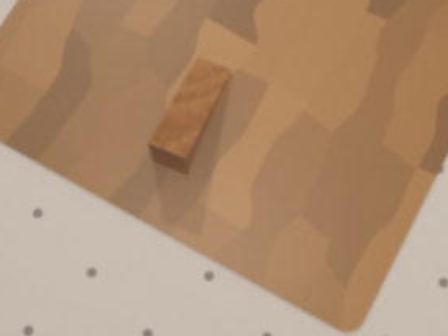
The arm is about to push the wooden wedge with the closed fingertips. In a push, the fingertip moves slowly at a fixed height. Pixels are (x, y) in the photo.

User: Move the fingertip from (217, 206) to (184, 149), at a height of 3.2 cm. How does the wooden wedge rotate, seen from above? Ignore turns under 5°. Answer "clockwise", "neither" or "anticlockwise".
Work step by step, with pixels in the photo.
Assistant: In the photo, it goes mostly up.
The center of mass is at (185, 124). Projected to the push's height, it's at (184, 117).
The push's line passes left of the center of mass.
Pushing up, left of the center of mass, turns it clockwise.
Answer: clockwise
